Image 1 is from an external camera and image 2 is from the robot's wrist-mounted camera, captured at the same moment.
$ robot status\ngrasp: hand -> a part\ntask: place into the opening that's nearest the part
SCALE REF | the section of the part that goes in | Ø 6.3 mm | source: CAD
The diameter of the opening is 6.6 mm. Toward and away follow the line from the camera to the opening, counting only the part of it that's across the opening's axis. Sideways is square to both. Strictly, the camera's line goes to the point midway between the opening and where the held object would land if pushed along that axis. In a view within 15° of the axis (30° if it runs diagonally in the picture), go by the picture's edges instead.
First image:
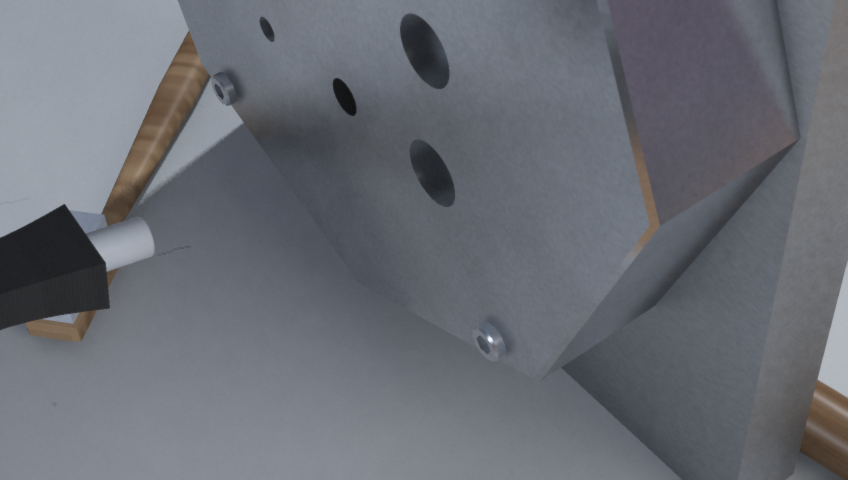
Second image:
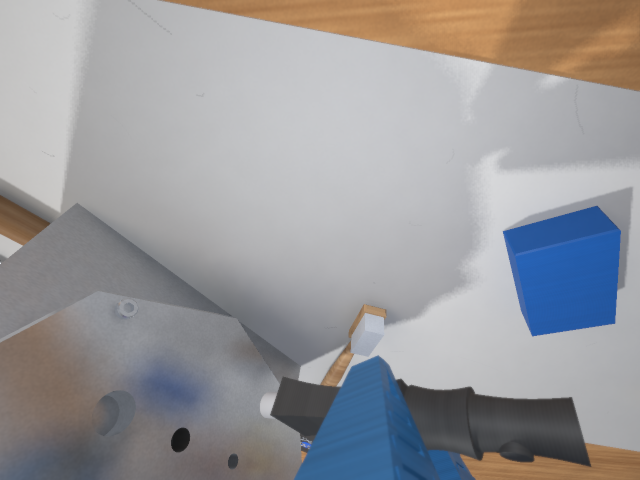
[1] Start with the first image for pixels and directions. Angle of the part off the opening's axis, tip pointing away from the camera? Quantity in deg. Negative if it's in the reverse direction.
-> 4.1
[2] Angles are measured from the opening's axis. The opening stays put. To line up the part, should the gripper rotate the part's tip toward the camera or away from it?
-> Rotate the tip 4.1° toward the camera.
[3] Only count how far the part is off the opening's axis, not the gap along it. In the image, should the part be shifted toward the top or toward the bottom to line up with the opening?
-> Toward the top
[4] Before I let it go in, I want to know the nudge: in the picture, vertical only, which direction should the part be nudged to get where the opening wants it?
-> Up
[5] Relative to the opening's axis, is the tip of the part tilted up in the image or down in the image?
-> down
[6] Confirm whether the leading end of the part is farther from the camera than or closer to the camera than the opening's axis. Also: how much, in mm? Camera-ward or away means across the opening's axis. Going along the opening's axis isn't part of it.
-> 1.5 mm farther
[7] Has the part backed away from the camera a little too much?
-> Yes
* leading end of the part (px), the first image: [146, 236]
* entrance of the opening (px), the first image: [344, 97]
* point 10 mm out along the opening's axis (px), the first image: [291, 124]
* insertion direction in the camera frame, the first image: [0.80, -0.46, 0.39]
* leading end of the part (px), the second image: [267, 404]
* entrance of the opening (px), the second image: [180, 439]
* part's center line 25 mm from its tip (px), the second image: [346, 411]
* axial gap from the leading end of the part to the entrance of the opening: 38.2 mm
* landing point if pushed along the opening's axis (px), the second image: [181, 421]
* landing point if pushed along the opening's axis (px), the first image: [355, 126]
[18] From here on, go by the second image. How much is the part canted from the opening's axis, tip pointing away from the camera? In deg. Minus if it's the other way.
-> 0.7
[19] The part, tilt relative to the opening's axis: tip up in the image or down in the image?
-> up
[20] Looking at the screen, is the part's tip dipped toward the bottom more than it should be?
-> No
